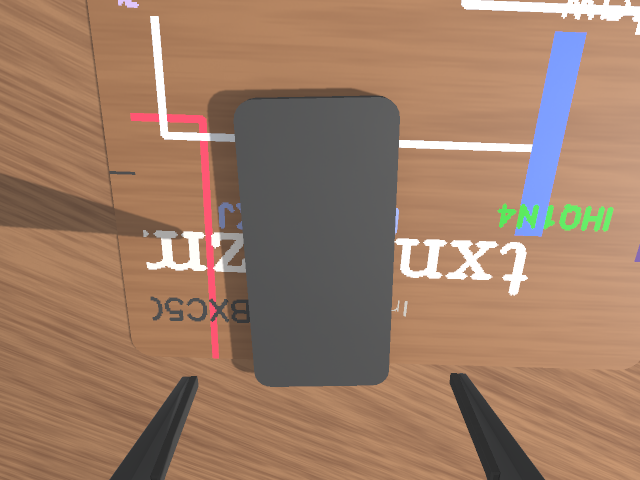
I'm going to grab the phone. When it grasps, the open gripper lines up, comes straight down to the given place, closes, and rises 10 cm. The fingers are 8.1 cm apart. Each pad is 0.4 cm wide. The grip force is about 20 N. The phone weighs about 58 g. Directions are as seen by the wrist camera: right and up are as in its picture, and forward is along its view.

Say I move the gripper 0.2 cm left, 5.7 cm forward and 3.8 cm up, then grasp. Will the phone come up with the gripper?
Yes

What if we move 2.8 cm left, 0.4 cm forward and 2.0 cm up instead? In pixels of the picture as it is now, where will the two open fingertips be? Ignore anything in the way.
(118, 316) and (362, 313)

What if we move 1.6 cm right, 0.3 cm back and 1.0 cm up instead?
(248, 350) and (503, 347)
